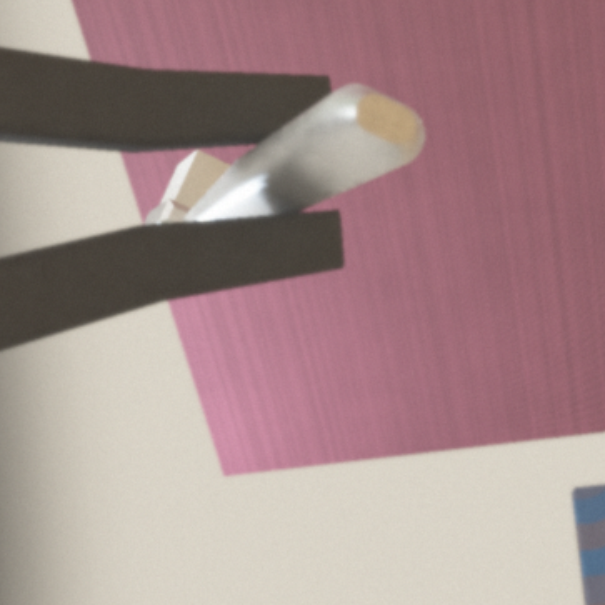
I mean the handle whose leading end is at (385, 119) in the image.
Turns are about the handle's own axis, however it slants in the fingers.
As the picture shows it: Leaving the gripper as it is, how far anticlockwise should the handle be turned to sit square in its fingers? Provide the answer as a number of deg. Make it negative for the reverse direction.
29.5

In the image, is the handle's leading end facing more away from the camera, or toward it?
toward

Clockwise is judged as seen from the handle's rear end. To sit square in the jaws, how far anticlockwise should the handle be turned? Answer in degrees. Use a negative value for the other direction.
-29.5
